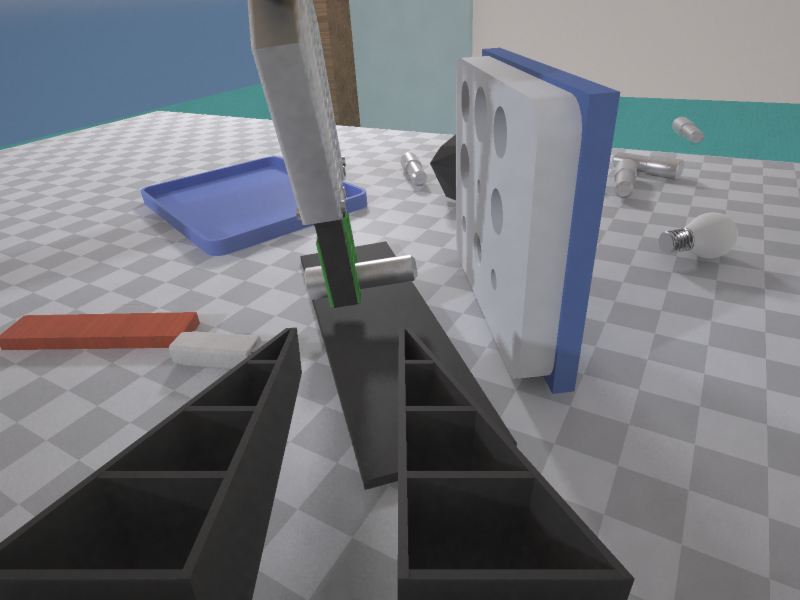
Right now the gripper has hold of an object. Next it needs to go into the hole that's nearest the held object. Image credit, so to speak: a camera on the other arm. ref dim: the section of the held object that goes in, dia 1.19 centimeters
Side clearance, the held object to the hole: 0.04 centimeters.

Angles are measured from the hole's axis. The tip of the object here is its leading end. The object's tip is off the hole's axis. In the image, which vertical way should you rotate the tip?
Down
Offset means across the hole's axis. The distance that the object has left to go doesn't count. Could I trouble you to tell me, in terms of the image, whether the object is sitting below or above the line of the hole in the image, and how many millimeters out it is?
Below, 5 mm
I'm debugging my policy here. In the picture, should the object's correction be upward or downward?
Upward
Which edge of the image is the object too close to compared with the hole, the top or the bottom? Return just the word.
bottom
